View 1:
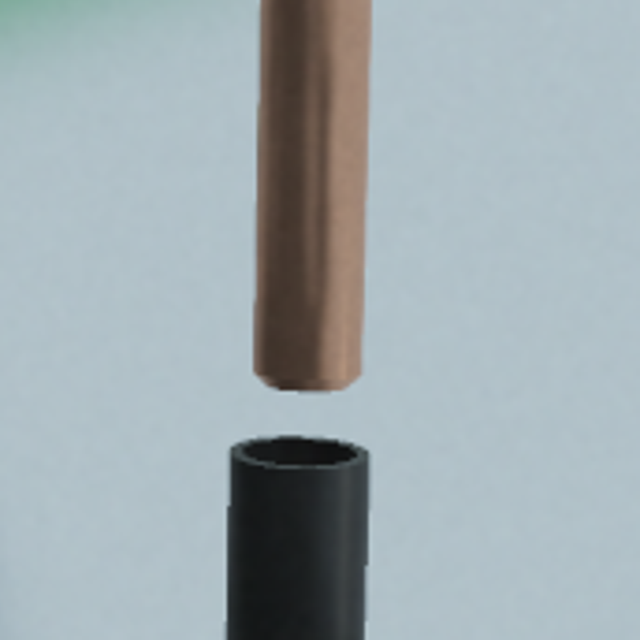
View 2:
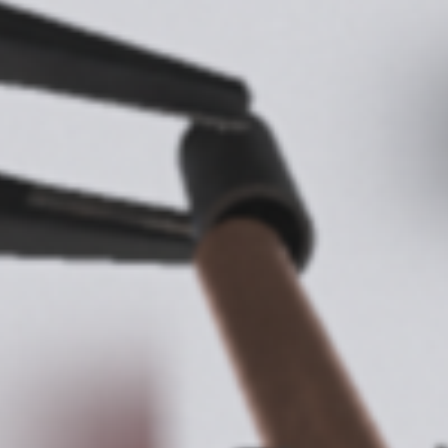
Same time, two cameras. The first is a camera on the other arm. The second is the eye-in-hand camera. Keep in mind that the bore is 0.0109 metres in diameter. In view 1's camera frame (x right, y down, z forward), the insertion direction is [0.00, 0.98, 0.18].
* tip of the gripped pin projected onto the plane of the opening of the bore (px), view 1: (305, 459)
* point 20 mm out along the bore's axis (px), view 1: (304, 241)
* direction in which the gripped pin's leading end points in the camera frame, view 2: [-0.11, -0.27, 0.96]
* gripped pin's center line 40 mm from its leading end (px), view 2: (311, 421)
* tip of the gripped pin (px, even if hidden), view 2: (237, 258)
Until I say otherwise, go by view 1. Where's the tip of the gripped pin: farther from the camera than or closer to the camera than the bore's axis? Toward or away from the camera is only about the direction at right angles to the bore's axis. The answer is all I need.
closer
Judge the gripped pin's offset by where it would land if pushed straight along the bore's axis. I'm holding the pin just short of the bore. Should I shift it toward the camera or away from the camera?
I should shift it away from the camera.
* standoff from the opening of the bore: 7 mm
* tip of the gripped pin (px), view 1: (306, 386)
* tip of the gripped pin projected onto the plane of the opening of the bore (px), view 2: (230, 237)
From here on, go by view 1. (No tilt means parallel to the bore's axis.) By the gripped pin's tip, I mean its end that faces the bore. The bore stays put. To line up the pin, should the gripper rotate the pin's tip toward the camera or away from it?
Rotate the tip 4° away from the camera.
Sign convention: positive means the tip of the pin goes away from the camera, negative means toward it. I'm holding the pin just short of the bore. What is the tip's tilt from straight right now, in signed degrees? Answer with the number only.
-4
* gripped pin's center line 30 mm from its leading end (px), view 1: (314, 55)
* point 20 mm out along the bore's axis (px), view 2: (279, 306)
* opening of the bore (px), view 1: (299, 452)
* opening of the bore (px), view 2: (257, 240)
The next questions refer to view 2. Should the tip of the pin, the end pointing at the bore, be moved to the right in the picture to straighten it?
Yes
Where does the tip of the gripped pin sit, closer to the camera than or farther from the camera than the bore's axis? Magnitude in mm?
closer, 1 mm
